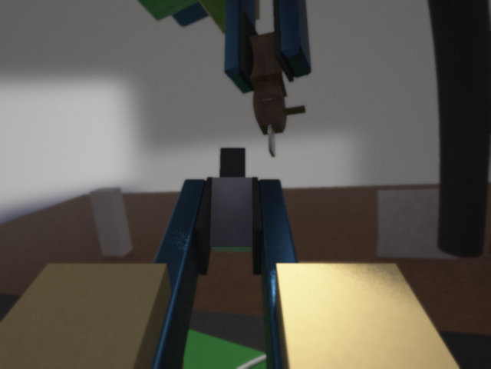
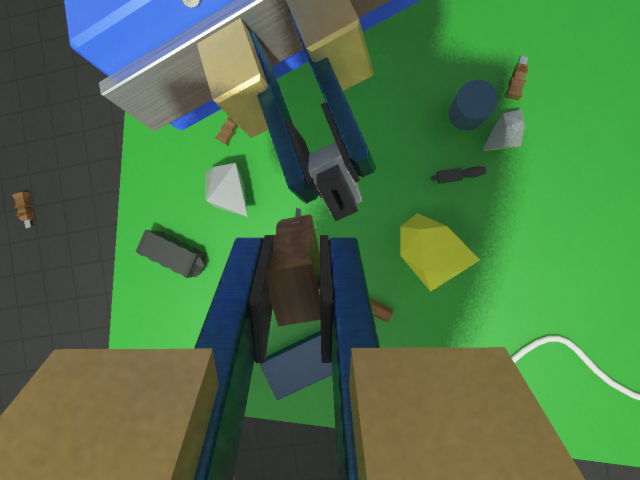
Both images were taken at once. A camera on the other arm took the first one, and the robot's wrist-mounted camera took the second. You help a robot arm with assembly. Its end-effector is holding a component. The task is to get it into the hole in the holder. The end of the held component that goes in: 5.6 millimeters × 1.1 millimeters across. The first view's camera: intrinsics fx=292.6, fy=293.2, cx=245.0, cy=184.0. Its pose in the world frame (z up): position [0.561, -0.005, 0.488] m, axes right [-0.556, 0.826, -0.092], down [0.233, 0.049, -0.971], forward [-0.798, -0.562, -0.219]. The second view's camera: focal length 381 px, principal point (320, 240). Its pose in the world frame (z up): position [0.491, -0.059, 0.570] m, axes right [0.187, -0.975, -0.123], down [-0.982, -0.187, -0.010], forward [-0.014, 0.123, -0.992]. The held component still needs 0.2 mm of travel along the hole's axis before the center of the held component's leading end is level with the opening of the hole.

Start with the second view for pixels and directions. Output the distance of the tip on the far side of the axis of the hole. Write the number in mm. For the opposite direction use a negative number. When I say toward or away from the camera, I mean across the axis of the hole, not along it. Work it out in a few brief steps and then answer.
The second view: tip at (300, 215), hole at (337, 199)
The first view: tip at (272, 154), hole at (233, 155)
Let g be the gap along the axis, d the offset away from the second view's camera, and s the offset to the right in the second view
s ≈ -9.2 mm
In the second view it looks 2.7 mm out along the axis: 0.39 g + 0.91 d + 0.12 s = 2.7
In the first view it looks 0.4 mm out along the axis: 0.92 g - 0.35 d - 0.18 s = 0.4
Solving: g = 0.2 mm, d = 4.1 mm
Answer: 4.1
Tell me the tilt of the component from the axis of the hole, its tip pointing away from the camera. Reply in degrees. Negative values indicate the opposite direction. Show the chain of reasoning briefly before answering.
Tip at (300, 215)
30 mm back along its center line: (295, 285)
If it were straight, that would be at (295, 288)
The difference has a component of 2.6 px towards the camera
At about 4.65 px/mm, that's 2.6 / 4.65 = 0.6 mm
Its rear end leans asin(0.6 / 30) = 1° that way, so its tip points away from the camera
Answer: 1
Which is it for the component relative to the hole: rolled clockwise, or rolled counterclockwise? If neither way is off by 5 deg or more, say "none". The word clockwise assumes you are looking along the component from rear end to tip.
clockwise
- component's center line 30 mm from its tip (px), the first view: (268, 57)
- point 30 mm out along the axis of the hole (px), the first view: (234, 59)
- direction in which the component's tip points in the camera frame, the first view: [0.01, 0.96, -0.28]
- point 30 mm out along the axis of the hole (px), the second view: (347, 266)
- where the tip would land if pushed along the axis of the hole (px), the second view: (300, 215)
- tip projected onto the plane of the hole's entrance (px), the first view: (272, 155)
